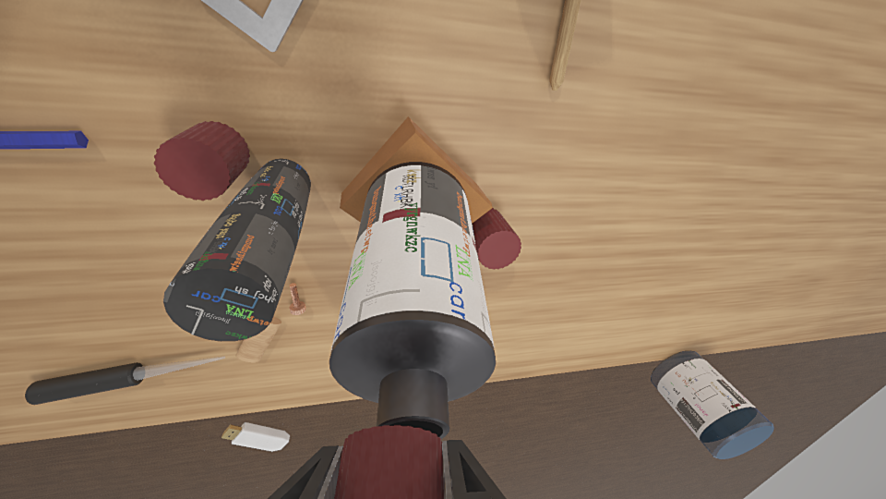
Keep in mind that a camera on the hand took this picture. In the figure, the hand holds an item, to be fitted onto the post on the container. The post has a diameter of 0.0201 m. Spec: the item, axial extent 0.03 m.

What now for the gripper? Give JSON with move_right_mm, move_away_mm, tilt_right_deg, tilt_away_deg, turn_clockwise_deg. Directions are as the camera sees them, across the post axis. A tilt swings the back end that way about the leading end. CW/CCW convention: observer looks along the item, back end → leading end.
{"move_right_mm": 5.0, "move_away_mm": -2.4, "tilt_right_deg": 1, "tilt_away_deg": 0, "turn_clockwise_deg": 0}
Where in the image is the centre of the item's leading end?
[393, 444]
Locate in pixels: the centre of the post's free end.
[412, 432]
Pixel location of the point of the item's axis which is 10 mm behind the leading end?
[390, 489]
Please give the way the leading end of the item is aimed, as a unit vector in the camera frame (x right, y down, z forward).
[-0.03, -0.67, 0.75]
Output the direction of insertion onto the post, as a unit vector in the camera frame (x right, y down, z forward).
[-0.05, -0.66, 0.75]
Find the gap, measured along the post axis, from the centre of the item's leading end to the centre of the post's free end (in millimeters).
2.0 mm
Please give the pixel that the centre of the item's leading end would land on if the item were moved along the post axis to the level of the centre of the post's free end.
[394, 436]
